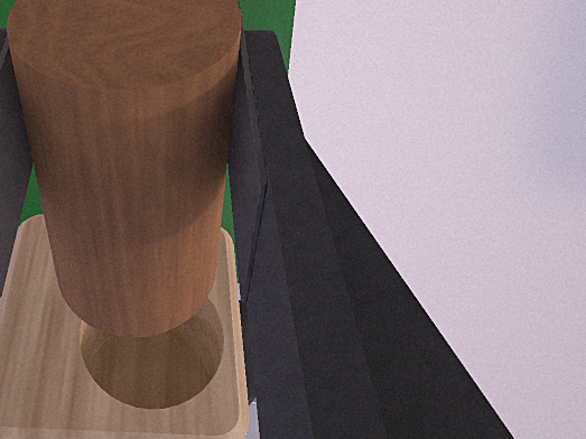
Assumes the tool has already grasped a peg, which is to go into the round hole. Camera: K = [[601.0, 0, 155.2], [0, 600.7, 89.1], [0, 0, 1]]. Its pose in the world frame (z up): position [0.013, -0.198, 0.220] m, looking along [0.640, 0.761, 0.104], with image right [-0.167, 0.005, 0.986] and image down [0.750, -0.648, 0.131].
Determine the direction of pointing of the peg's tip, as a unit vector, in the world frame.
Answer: [0.98, 0.00, 0.17]

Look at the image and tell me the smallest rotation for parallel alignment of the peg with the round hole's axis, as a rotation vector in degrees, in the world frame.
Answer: [0, 3, 0]

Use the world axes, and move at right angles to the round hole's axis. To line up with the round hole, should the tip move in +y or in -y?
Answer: -y

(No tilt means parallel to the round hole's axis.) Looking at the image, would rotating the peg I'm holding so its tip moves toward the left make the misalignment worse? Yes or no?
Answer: No

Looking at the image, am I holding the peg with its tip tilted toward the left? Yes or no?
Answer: No

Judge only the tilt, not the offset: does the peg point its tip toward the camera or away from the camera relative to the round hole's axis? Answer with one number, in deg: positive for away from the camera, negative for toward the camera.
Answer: 0

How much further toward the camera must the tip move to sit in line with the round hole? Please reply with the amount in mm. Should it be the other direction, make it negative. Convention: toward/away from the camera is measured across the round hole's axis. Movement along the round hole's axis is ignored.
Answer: 1

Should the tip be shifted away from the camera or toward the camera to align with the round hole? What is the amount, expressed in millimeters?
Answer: Toward, 1 mm

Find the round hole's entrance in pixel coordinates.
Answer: (152, 333)

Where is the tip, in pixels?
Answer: (136, 260)

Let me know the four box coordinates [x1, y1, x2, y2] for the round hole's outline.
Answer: [79, 270, 223, 408]

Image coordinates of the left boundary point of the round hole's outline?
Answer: (80, 328)

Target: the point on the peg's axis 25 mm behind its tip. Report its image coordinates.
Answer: (131, 161)

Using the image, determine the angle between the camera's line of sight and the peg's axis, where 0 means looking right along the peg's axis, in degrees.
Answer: 34°

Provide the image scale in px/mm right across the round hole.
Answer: 5.1

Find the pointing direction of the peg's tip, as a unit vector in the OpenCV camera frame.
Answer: [0.01, 0.76, 0.65]

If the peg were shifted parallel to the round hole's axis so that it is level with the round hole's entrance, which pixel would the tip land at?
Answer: (133, 328)

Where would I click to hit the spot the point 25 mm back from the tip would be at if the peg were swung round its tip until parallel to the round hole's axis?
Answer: (141, 161)
